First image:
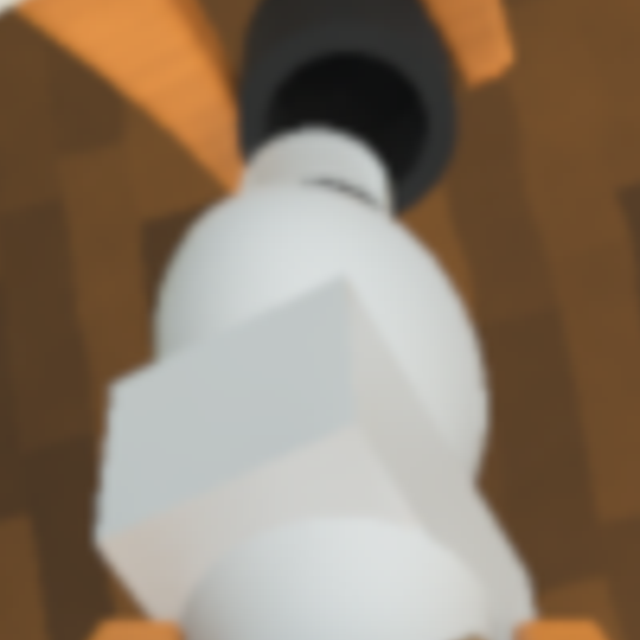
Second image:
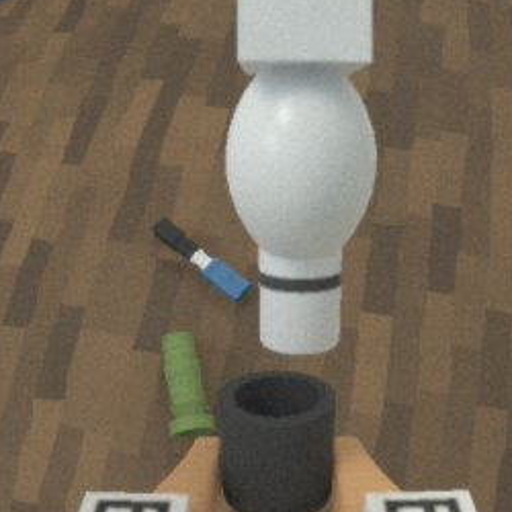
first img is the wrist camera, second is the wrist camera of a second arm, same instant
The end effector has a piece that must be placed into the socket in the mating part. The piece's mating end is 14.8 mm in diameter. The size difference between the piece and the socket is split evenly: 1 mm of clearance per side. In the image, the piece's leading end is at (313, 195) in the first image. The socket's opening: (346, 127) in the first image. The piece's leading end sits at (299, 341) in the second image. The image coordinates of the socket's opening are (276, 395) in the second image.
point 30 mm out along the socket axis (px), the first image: (350, 251)
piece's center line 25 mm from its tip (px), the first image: (319, 323)
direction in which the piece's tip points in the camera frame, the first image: [-0.04, -0.57, 0.82]
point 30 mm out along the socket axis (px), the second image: (276, 244)
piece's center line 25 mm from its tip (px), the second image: (300, 208)
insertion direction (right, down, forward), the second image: [0.01, 0.90, 0.44]
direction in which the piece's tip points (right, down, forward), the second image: [0.00, 0.92, 0.39]
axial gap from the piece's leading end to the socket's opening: 11.1 mm
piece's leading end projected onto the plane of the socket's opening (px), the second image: (299, 393)
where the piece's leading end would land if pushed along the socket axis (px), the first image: (313, 152)

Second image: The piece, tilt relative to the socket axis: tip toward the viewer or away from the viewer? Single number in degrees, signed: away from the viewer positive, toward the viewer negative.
-3

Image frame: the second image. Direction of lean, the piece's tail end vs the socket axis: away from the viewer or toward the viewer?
away

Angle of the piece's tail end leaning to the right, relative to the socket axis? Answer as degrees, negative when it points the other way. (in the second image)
0
